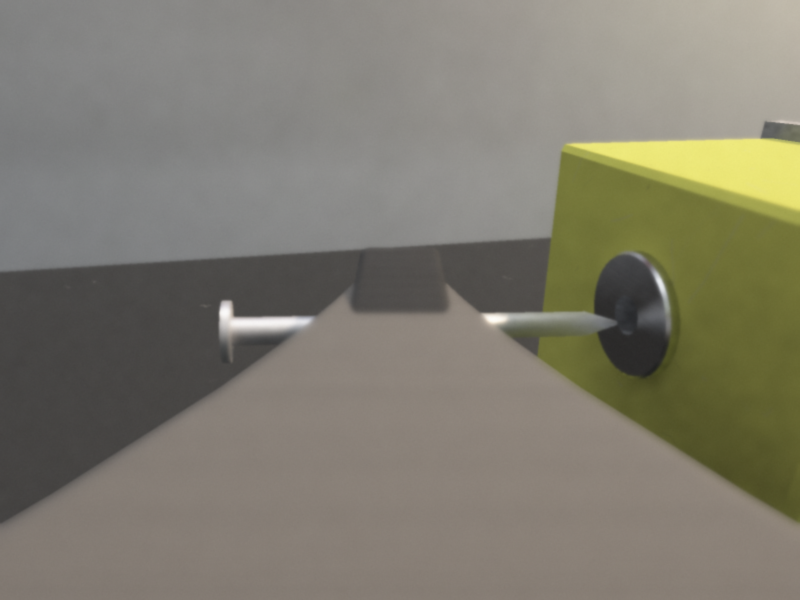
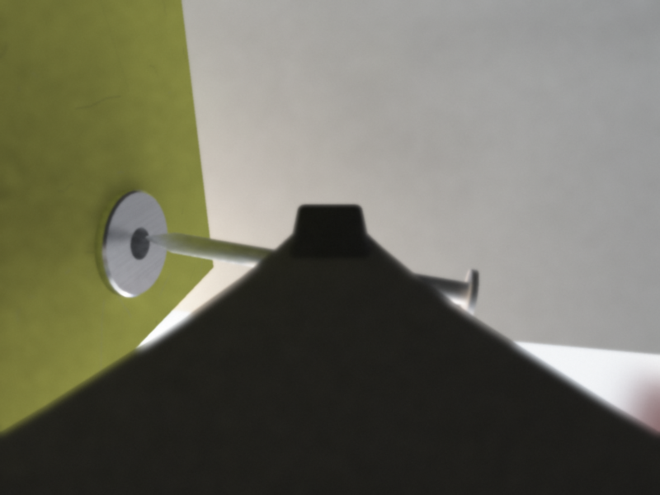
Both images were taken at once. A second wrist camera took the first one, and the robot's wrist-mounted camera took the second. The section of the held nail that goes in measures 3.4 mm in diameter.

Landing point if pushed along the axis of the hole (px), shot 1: (624, 322)
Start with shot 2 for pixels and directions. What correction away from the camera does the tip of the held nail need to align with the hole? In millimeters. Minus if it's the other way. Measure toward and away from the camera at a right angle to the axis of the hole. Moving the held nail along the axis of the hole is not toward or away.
0.4
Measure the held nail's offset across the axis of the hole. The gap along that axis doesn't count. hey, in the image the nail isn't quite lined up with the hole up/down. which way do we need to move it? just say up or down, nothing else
down
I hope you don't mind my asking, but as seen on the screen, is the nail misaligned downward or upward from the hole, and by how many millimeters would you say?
Upward, 1.1 mm
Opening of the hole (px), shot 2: (140, 243)
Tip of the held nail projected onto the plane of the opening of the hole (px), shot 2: (139, 237)
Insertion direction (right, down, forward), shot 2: [-0.98, -0.07, 0.16]
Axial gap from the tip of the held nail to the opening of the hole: 1.3 mm
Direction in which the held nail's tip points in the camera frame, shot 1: [0.97, -0.01, 0.23]
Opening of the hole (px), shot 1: (625, 315)
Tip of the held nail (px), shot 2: (146, 237)
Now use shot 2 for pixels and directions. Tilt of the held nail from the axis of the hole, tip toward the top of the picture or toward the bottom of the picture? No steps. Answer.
Up
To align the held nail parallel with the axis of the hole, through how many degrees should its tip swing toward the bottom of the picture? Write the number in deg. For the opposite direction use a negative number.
5
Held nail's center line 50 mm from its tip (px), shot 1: (255, 331)
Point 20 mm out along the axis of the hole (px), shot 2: (252, 252)
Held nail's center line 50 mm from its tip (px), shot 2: (447, 290)
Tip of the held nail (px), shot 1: (616, 322)
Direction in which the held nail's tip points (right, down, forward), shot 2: [-0.97, -0.16, 0.16]
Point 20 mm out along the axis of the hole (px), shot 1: (492, 326)
